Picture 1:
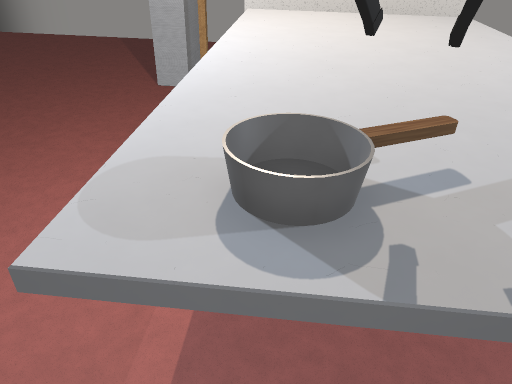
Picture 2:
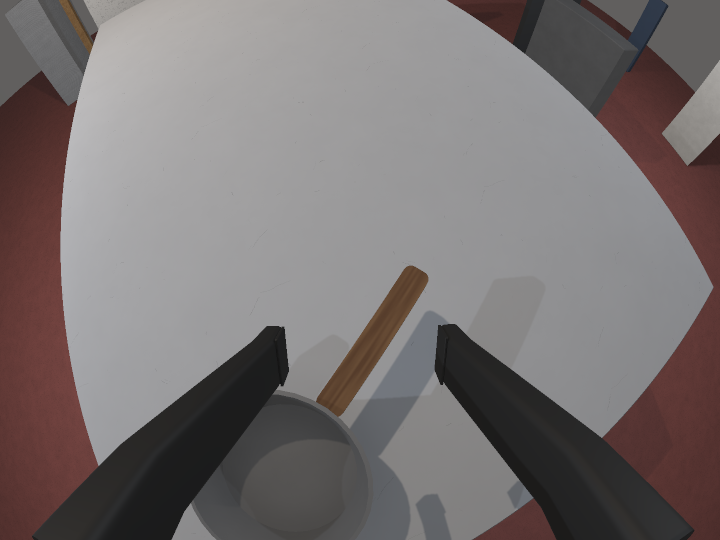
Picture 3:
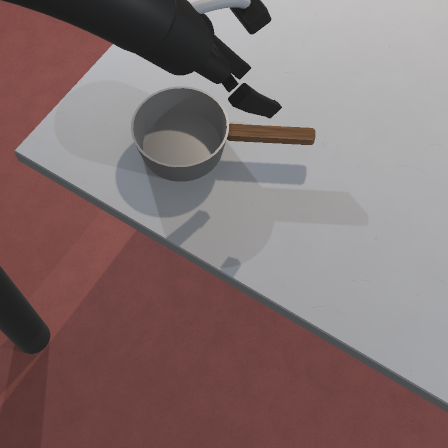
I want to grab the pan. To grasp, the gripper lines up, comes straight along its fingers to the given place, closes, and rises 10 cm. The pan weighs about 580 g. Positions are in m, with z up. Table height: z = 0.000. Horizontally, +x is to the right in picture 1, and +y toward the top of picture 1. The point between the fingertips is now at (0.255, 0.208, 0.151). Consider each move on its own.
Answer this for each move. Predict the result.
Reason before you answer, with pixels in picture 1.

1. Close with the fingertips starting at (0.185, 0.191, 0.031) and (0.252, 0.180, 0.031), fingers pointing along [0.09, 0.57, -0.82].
Open fingertips: (326, 153) and (392, 159)
Their height above the table: 0.031 m
Way in: clear.
The fingers overlap it by 0.037 m from their tips.
Width at the pads: 0.020 m
Once gripped, the pads press on it about 20° from head-on.
Weight: about 580 g
Center of mass: (302, 170)
That's more twist than the pads can resist.
Answer: It swings in the fingers, since they grip too far from its center of mass.

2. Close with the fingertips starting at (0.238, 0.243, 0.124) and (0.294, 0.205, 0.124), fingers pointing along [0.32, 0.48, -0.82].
Open fingertips: (379, 52) and (448, 63)
Their height above the table: 0.124 m
Way in: clear.
Between the pads: nothing. They close 0.079 m short of it.
Answer: The fingers miss it, and close on air.
